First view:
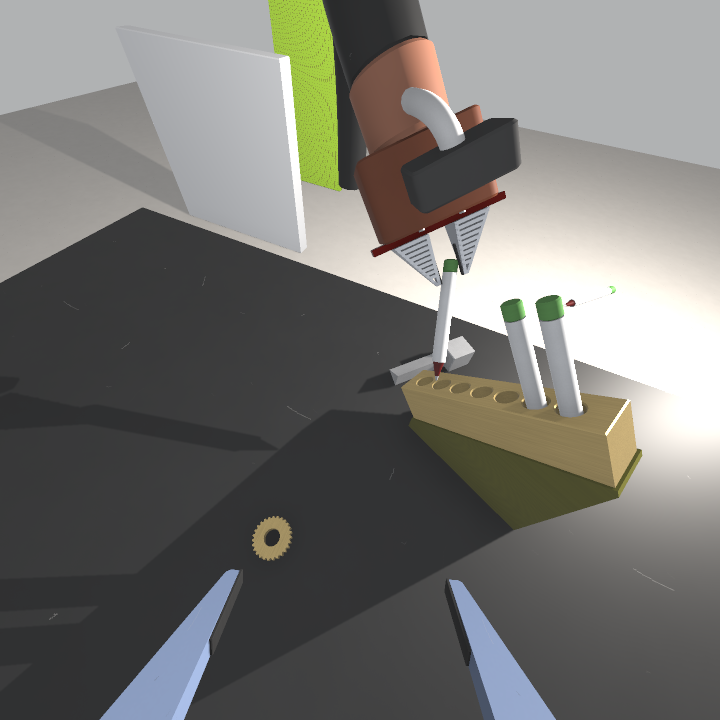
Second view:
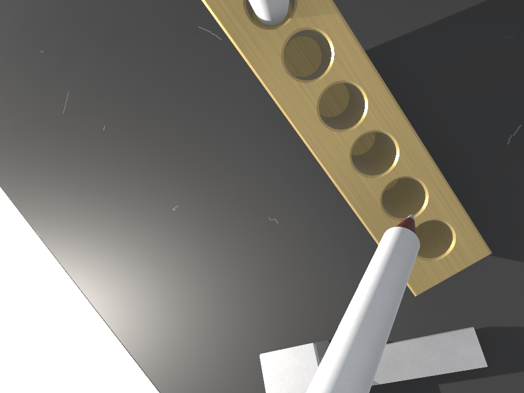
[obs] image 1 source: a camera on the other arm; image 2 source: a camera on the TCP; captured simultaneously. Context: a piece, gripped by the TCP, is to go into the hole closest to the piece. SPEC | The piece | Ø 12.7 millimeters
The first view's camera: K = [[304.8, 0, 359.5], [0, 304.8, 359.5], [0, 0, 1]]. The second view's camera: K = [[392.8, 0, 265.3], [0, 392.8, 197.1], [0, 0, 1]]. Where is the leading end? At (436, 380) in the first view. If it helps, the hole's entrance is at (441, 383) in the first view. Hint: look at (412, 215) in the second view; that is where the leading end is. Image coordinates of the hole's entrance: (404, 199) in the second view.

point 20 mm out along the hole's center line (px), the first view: (434, 365)
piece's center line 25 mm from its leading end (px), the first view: (439, 355)
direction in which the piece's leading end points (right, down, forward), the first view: [-0.08, 0.98, 0.17]
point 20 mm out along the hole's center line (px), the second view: (421, 218)
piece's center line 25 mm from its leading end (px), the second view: (396, 251)
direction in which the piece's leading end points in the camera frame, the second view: [0.48, -0.46, 0.74]
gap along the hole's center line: 1.9 mm
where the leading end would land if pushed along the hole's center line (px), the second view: (410, 213)
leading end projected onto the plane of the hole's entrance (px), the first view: (436, 382)

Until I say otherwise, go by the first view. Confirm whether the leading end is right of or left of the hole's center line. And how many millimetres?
3.5 mm left

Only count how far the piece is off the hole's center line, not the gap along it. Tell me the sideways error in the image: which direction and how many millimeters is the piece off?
Left, 3.5 mm

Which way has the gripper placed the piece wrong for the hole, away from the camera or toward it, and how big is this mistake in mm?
Away from the camera, 5.9 mm.

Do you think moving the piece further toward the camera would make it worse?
No

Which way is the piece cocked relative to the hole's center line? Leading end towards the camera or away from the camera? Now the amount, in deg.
14 degrees towards

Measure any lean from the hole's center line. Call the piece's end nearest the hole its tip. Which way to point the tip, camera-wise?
Away from the camera.

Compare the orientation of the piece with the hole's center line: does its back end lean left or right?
right

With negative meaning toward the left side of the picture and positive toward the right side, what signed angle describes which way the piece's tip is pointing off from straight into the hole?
-26°

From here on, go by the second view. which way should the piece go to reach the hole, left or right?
left

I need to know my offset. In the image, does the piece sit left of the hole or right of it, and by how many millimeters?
Right of it, 3.1 mm
